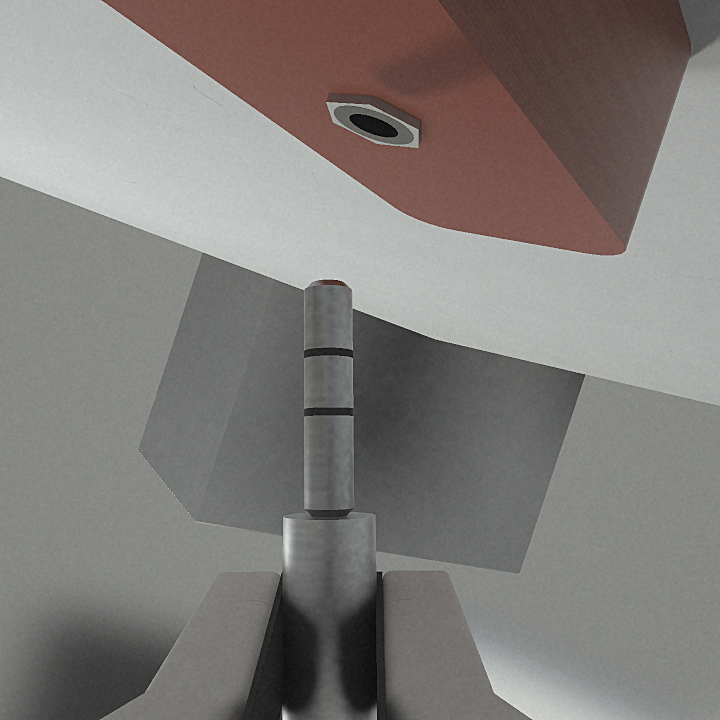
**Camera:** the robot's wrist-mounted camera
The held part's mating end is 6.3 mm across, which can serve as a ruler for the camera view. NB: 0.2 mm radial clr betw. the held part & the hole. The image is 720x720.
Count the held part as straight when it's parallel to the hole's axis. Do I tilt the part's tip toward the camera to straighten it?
Yes.
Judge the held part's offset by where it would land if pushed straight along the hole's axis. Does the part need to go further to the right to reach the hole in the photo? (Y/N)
N
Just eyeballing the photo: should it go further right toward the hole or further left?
It should go further left.
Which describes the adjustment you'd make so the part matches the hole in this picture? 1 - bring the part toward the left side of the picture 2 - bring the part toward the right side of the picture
1
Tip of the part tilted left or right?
Left
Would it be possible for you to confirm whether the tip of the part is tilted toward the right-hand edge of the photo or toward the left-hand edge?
It is tilted toward the left-hand edge.
